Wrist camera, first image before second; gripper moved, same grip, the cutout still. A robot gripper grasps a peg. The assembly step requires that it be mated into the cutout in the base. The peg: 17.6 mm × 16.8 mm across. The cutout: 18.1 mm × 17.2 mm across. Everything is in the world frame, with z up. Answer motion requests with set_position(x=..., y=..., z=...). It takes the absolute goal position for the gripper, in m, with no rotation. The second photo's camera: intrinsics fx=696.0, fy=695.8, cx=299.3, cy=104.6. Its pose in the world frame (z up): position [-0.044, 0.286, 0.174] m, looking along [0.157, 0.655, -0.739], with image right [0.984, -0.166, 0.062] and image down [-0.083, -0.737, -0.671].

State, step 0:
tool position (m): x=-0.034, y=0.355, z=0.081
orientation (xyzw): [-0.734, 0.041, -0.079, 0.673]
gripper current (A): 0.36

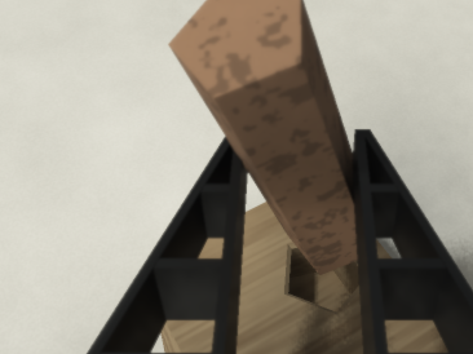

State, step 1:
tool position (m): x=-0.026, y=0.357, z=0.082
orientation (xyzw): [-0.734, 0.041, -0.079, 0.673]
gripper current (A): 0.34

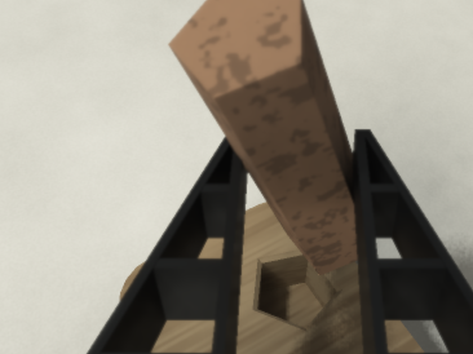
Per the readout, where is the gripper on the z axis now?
0.082 m
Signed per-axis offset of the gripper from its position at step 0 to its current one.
x=0.008, y=0.002, z=0.001
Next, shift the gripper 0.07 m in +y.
set_position(x=-0.026, y=0.427, z=0.082)
